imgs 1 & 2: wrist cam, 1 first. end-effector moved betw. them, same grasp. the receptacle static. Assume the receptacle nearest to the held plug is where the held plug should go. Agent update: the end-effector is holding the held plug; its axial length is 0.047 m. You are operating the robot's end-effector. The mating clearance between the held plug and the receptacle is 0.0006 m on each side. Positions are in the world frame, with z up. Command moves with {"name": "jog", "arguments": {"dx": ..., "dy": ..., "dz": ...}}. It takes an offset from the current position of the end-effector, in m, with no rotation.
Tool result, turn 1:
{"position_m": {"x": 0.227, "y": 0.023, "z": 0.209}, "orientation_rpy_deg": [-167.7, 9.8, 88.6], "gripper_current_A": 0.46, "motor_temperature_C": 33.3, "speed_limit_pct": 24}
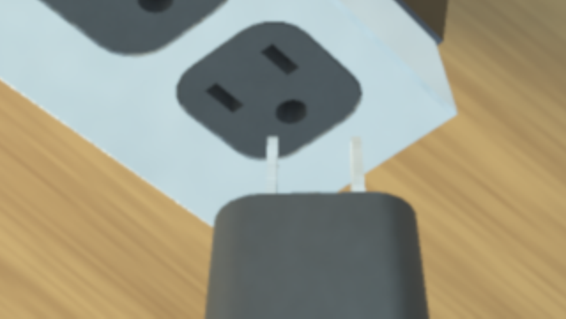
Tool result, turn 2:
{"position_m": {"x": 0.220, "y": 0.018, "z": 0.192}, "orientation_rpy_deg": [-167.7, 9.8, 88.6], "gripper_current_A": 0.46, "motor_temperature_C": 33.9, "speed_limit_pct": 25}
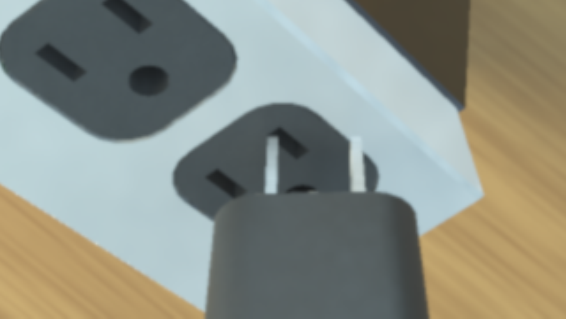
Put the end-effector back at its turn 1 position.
{"name": "jog", "arguments": {"dx": 0.007, "dy": 0.005, "dz": 0.017}}
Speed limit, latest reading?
25%
